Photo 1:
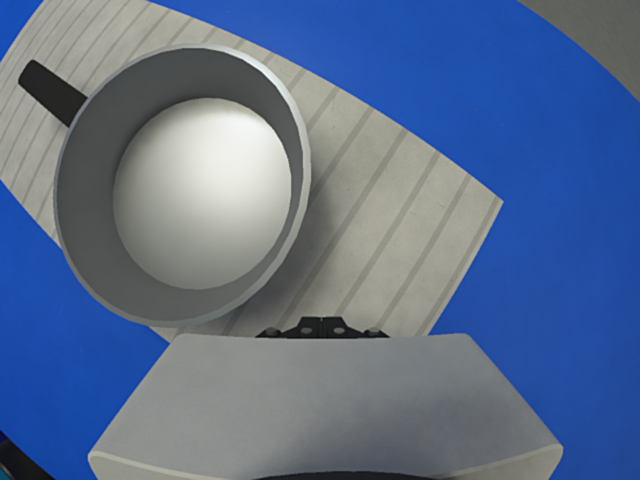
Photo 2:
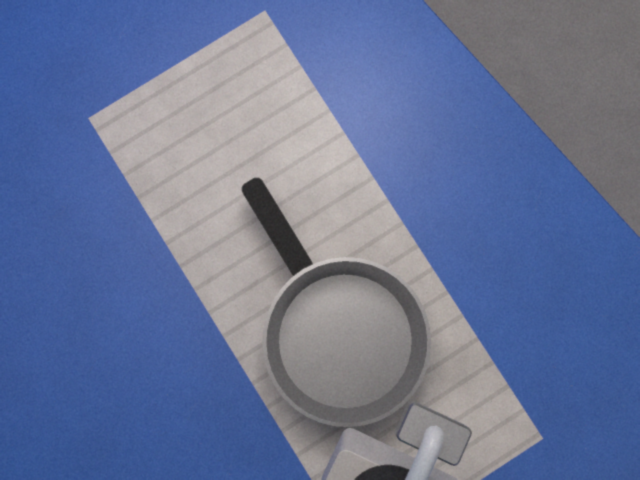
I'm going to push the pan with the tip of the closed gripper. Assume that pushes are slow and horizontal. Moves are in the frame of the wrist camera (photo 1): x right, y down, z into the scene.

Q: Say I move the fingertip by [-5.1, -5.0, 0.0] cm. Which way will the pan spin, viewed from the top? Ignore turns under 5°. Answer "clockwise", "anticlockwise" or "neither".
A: neither

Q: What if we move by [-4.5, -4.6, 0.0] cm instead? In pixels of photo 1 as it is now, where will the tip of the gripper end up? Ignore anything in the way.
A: [231, 245]

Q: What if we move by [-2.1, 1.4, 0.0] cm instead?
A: [280, 362]

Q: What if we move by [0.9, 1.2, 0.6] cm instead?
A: [338, 355]

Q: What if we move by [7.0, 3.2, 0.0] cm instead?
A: [449, 385]

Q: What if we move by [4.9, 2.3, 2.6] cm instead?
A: [403, 358]
